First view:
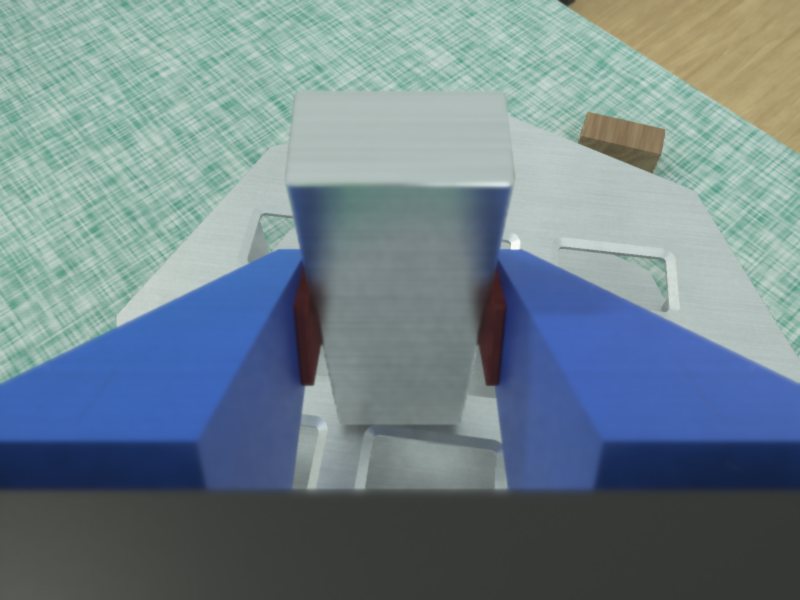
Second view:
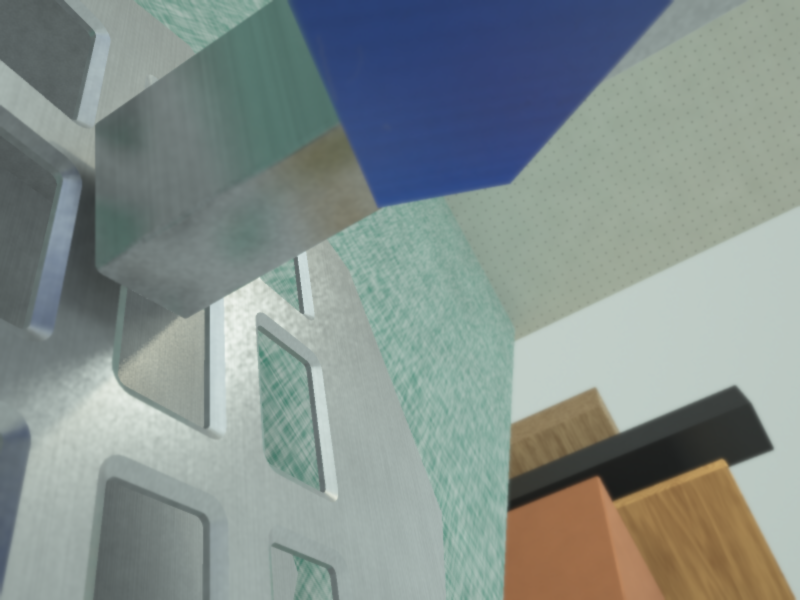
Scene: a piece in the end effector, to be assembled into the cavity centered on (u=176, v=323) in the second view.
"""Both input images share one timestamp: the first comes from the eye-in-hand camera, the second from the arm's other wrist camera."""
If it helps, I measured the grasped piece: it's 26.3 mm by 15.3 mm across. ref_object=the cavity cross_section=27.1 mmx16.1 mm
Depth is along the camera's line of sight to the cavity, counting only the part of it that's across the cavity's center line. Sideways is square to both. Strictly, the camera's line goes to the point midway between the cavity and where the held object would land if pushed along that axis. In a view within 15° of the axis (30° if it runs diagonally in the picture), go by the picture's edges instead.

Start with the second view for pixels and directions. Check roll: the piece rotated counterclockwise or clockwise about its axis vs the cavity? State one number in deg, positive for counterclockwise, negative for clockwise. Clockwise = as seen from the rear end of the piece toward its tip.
+8
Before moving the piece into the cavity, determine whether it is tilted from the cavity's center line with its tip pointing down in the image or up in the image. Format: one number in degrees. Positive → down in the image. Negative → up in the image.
0
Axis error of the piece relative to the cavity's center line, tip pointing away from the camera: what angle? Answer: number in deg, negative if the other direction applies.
0
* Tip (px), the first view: x=399, y=391
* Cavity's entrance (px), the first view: x=444, y=357
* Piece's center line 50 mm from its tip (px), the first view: x=399, y=265
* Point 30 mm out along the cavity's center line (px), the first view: x=453, y=290
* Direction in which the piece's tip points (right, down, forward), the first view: [0.00, 0.51, 0.86]
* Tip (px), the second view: x=140, y=220
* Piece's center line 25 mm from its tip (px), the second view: x=291, y=124
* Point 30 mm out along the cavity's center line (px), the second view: x=358, y=220
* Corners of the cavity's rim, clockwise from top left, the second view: x=139, y=224, x=215, y=283, x=216, y=428, x=124, y=377
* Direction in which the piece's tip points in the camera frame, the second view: [-0.86, 0.45, 0.26]
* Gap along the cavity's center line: 3.7 mm
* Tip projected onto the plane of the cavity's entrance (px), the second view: x=119, y=233
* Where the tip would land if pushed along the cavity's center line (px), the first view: x=399, y=397
